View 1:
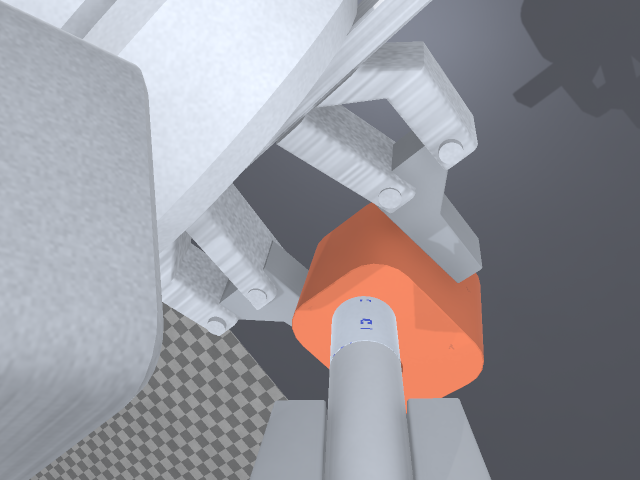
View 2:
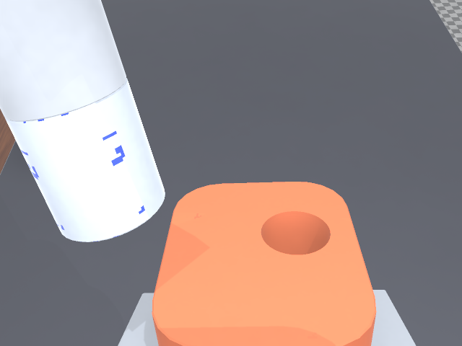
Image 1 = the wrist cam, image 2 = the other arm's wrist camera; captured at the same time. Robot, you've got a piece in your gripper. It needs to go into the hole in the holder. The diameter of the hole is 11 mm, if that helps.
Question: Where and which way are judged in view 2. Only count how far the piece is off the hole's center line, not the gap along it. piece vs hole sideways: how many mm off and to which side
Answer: 21.7 mm, left
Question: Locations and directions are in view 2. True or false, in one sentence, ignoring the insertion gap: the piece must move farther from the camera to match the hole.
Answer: True, it must move farther from the camera.
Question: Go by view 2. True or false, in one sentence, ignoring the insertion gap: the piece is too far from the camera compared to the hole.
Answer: False, it is not too far from the camera.
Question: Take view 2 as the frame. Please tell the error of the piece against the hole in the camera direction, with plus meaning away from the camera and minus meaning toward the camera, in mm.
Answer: -20.1 mm
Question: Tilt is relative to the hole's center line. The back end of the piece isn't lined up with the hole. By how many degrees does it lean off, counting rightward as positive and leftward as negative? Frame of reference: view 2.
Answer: -9°
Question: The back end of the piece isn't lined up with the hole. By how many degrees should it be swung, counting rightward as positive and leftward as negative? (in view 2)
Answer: +9°
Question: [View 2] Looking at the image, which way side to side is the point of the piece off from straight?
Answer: Right
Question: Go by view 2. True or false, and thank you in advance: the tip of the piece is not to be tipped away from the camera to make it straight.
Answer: False
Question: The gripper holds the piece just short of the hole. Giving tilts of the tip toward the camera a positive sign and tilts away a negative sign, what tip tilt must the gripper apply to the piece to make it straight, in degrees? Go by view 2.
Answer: -3°
